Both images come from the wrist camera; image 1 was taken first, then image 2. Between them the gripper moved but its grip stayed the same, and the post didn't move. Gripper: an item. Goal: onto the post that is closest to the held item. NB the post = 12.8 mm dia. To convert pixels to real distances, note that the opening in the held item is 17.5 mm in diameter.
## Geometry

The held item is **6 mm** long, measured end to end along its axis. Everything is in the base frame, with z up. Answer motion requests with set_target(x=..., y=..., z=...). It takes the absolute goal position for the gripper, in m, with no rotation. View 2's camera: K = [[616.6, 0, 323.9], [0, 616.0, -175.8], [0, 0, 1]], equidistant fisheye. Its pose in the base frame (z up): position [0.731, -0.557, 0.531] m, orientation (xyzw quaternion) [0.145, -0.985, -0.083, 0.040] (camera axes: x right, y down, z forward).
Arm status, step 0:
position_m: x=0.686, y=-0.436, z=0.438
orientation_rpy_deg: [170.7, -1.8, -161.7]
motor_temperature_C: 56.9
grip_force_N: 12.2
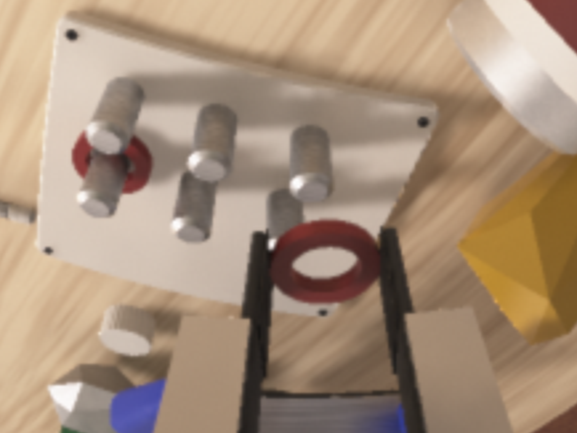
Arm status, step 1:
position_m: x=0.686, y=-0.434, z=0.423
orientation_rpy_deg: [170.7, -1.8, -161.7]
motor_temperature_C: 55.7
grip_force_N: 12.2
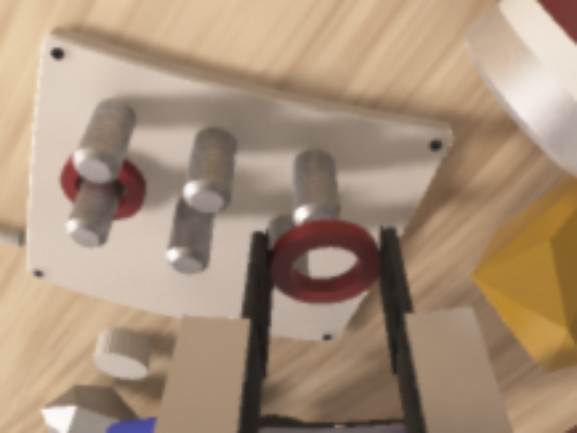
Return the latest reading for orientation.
[170.7, -1.8, -161.7]
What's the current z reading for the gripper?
0.423 m
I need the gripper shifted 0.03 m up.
set_target(x=0.686, y=-0.434, z=0.453)
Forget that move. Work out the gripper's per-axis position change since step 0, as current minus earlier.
x=0.000, y=0.002, z=-0.015
